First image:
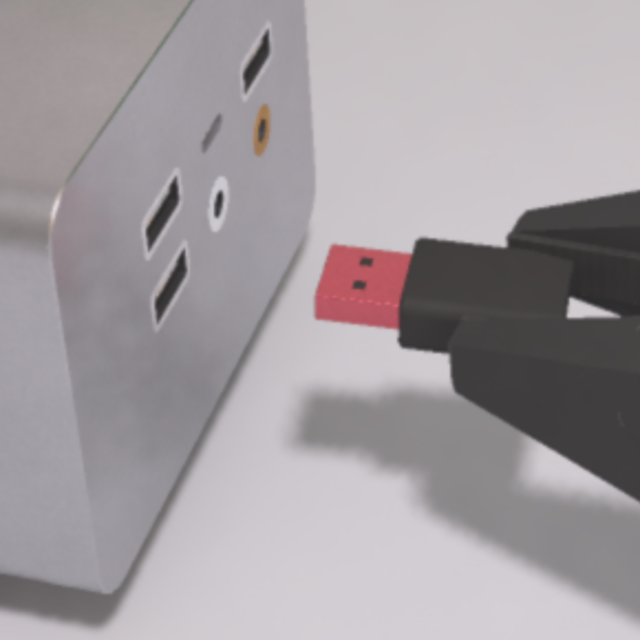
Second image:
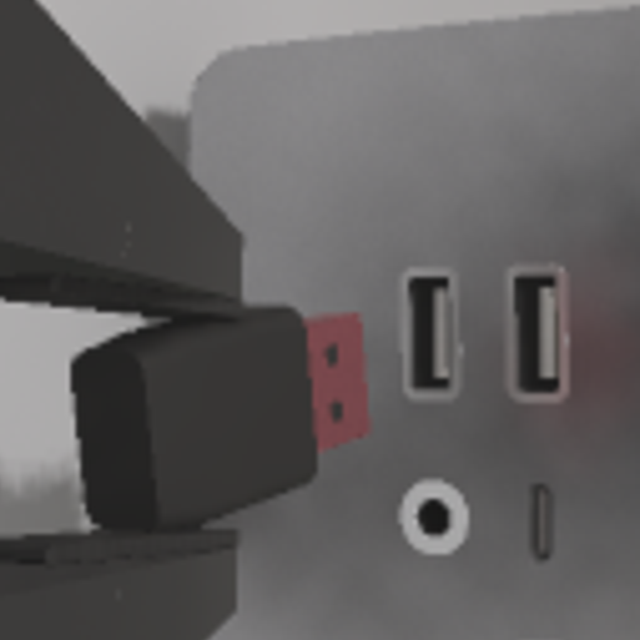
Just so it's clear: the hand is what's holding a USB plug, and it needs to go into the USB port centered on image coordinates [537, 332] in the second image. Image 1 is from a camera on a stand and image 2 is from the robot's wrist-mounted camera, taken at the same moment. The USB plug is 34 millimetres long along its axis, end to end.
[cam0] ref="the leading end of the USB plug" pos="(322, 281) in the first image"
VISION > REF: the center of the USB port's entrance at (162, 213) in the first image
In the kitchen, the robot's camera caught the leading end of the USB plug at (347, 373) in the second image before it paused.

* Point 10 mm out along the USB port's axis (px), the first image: (230, 223)
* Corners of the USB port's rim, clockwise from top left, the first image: (176, 173), (179, 201), (147, 253), (144, 224)
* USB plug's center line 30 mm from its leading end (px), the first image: (535, 307)
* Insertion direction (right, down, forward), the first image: [-0.96, -0.13, 0.26]
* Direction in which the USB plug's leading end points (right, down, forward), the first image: [-0.98, -0.11, 0.14]
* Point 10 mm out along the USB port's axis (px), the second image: (496, 336)
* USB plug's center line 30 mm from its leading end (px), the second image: (147, 432)
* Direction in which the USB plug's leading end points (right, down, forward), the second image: [0.52, -0.20, 0.83]
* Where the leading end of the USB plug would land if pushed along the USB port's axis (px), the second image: (451, 362)
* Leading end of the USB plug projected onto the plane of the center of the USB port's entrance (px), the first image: (176, 258)
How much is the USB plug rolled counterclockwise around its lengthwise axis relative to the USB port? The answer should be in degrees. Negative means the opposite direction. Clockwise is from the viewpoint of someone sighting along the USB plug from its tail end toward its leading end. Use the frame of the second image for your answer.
0
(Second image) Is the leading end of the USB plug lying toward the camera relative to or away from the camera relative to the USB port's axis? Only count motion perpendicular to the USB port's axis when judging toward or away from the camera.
Away
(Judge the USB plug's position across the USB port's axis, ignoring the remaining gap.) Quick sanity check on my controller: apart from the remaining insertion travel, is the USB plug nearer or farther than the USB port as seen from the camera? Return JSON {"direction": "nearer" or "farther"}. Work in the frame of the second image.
{"direction": "farther"}
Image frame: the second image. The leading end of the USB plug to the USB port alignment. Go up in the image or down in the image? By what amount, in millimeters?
Up, 2.3 mm
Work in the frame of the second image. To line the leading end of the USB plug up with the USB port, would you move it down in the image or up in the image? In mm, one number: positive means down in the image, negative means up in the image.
-2.3
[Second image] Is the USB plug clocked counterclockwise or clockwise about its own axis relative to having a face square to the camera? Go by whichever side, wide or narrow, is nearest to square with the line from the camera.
Clockwise
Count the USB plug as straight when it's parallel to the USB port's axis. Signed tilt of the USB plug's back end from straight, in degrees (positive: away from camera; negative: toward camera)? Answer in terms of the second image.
+4°
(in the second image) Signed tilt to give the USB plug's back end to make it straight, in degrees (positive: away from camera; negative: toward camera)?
-4°
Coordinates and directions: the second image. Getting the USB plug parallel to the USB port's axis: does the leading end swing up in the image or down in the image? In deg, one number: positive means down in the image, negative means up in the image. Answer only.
6
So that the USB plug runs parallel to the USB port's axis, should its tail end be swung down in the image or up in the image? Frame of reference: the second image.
Up
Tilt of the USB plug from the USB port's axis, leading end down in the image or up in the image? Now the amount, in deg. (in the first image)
Down, 1 deg
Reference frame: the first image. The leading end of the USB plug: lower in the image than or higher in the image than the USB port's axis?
Lower
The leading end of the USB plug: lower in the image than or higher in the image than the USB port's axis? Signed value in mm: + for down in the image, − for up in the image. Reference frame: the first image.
6.1
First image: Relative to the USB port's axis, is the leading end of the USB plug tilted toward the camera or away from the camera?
Toward
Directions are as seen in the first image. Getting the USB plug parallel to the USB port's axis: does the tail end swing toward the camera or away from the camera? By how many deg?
Toward, 7 deg
